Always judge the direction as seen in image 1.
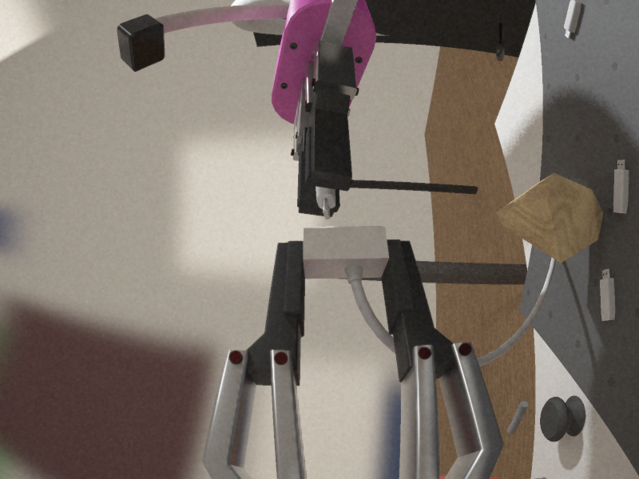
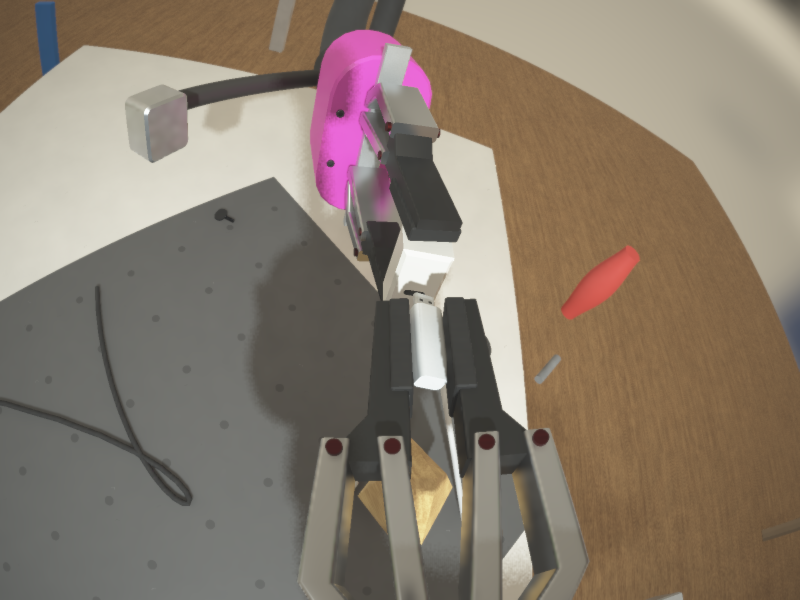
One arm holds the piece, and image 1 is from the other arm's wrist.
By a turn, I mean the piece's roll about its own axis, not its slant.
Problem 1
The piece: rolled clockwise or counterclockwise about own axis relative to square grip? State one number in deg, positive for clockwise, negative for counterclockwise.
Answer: -25.4

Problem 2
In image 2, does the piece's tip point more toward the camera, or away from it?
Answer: away
